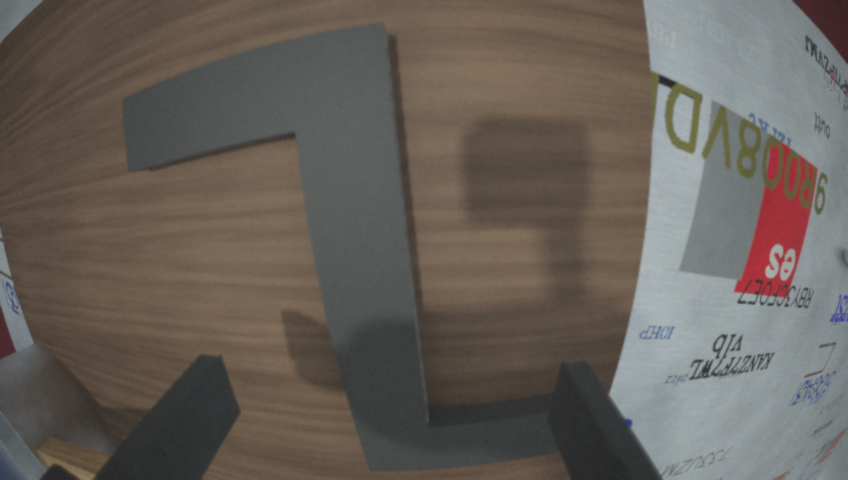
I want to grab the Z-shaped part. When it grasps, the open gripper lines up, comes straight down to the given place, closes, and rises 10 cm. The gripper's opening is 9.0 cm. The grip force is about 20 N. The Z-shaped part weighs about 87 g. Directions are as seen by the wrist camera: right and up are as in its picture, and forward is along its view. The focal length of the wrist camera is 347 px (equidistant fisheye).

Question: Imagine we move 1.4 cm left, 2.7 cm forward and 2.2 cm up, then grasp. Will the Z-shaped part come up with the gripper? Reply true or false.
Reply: true

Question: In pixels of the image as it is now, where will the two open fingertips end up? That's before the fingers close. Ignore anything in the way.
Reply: (231, 294) and (489, 298)

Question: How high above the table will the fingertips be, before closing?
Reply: 0.6 cm
